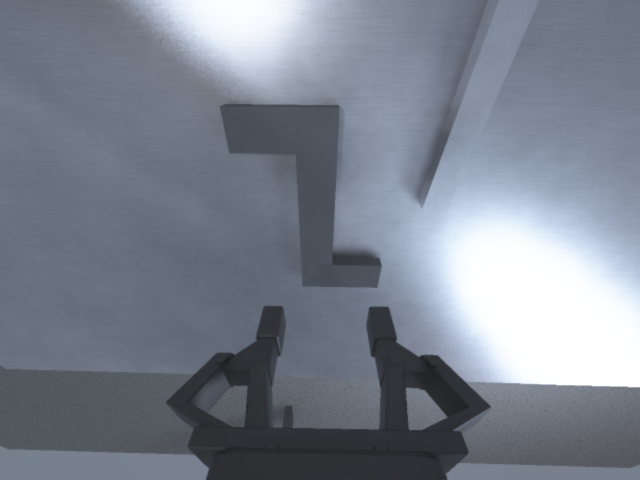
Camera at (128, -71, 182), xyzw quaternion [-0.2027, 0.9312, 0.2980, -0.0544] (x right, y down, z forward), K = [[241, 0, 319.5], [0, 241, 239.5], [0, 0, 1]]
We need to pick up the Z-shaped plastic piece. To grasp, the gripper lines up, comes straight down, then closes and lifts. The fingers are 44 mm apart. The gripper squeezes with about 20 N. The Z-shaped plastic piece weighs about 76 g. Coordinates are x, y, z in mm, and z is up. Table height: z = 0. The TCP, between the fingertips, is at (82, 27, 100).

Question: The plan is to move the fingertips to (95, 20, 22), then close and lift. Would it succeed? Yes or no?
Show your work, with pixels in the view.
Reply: Open fingertips: (286, 222) and (343, 222)
Their height above the table: 22 mm
Way in: clear.
Between the pads: nothing. They close 10 mm short of it.
Answer: No

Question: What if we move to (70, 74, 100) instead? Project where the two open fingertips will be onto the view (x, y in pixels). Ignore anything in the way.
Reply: (279, 362) and (346, 363)

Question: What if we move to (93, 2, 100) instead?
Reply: (280, 279) and (373, 280)

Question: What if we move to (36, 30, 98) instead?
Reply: (358, 338) and (433, 339)

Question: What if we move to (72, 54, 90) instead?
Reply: (287, 331) and (356, 332)
